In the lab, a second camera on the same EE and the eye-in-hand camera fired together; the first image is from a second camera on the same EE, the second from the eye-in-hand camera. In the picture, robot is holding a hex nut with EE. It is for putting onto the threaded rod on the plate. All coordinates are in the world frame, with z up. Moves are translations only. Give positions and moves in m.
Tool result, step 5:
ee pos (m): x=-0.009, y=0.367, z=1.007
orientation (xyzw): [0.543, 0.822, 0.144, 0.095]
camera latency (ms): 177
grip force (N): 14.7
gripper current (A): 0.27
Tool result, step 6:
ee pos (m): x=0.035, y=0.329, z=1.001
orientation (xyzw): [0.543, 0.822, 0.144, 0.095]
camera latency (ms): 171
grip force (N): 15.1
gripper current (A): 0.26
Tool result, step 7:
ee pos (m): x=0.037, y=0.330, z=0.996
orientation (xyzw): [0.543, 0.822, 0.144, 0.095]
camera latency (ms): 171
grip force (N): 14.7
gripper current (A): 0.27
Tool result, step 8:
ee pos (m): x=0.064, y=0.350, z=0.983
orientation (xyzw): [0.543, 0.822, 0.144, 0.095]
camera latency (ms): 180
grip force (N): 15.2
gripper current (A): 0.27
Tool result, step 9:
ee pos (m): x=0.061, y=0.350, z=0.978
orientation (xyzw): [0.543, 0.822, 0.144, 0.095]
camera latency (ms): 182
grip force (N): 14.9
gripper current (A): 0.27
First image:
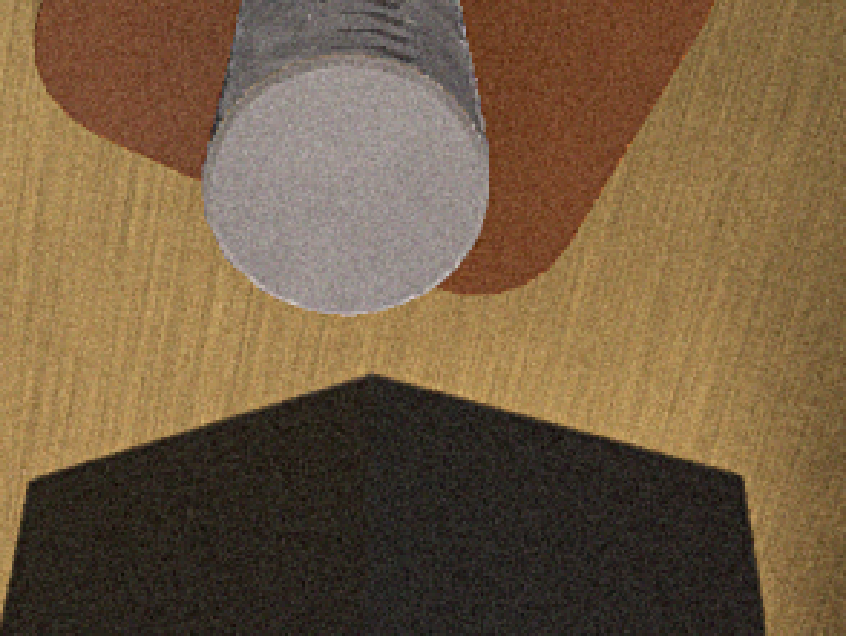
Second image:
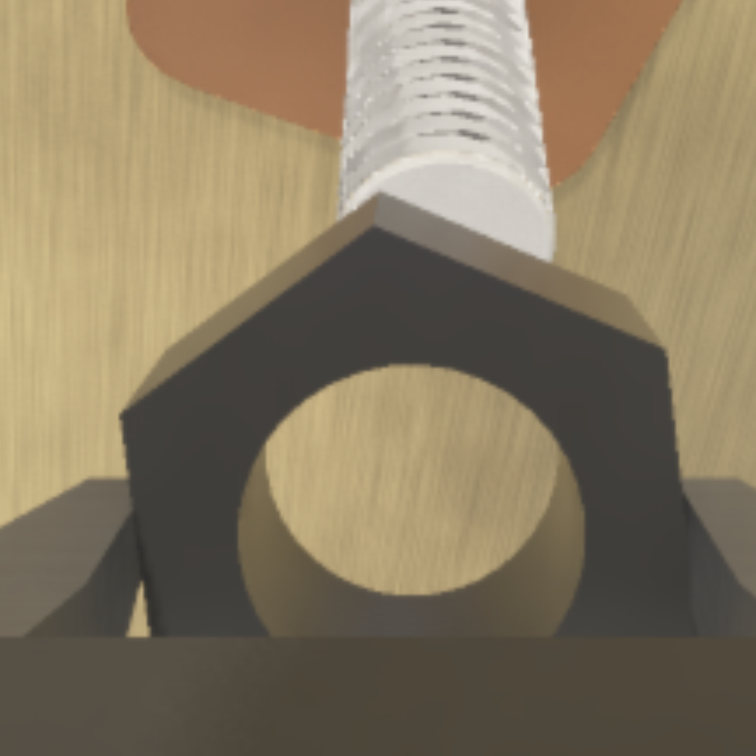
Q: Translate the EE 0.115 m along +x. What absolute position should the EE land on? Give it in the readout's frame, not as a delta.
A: x=0.176, y=0.350, z=0.978

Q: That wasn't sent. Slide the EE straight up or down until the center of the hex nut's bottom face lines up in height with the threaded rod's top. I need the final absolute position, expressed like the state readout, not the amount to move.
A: x=0.061, y=0.350, z=0.942
